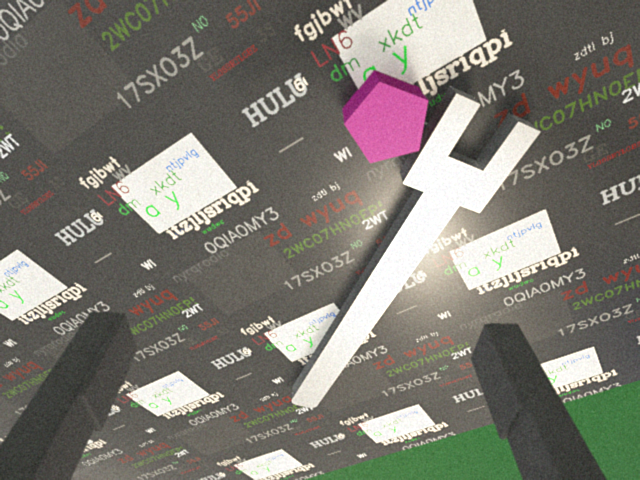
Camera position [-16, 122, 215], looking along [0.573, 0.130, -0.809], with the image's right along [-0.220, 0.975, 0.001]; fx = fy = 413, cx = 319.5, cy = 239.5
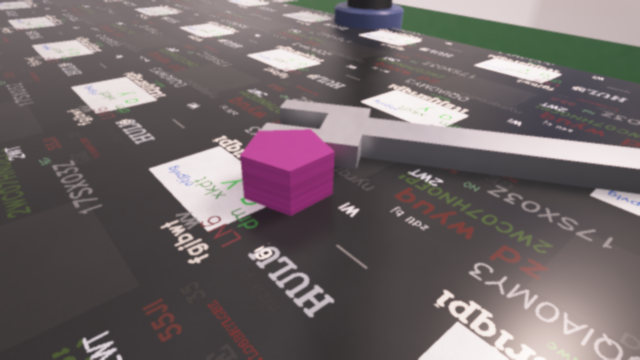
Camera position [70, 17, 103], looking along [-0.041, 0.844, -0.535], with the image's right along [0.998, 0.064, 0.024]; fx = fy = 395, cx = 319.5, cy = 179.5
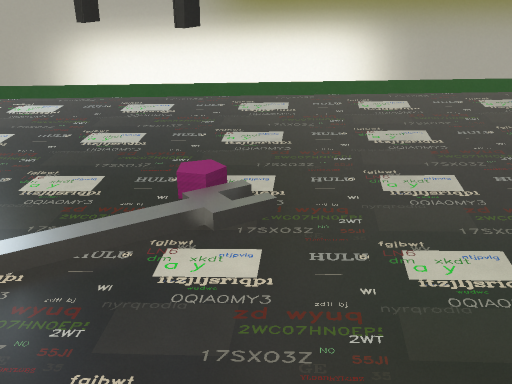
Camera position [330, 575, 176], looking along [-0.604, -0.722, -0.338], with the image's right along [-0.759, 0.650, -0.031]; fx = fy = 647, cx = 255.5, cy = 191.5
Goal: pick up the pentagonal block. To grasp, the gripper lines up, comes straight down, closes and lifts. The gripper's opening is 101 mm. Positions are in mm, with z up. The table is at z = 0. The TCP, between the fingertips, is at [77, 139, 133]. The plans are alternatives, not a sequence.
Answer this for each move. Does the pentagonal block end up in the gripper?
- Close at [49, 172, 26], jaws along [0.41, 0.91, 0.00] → No.
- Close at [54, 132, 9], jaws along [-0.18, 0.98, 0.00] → No.
